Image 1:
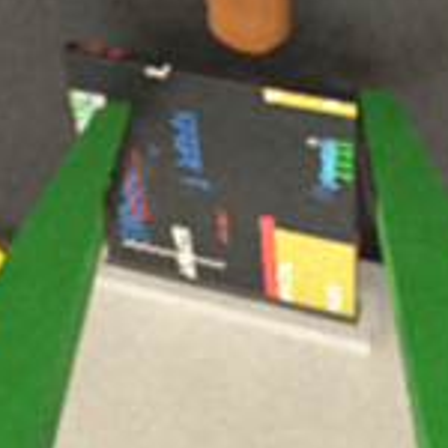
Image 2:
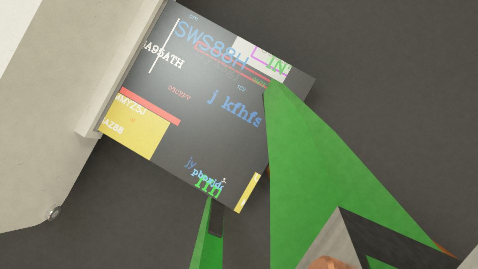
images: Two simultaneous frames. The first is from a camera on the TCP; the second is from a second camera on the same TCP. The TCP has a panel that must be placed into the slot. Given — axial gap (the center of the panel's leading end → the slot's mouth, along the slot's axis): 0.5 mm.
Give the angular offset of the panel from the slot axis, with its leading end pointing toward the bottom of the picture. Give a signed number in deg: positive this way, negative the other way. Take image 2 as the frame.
0
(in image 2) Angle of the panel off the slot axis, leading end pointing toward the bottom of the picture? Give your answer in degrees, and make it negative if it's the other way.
0
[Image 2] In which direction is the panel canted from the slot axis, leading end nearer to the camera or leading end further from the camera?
Nearer
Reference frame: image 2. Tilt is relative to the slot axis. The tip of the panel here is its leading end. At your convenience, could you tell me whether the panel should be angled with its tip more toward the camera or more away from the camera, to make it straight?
Away
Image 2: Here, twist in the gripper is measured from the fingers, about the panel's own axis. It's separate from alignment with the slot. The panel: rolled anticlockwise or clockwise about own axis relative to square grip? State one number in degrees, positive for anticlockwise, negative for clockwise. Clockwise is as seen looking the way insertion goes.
-18
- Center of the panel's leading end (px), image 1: (229, 279)
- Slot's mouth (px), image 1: (229, 282)
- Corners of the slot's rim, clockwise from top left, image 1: (113, 241), (363, 301), (357, 327), (102, 263)
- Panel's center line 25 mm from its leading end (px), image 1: (220, 201)
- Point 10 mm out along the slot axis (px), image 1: (223, 257)
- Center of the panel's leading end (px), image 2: (134, 65)
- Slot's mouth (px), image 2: (132, 64)
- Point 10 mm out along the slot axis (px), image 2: (155, 76)
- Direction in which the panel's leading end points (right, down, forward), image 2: [-0.86, -0.50, 0.09]
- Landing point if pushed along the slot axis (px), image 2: (133, 64)
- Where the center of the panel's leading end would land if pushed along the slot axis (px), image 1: (229, 280)
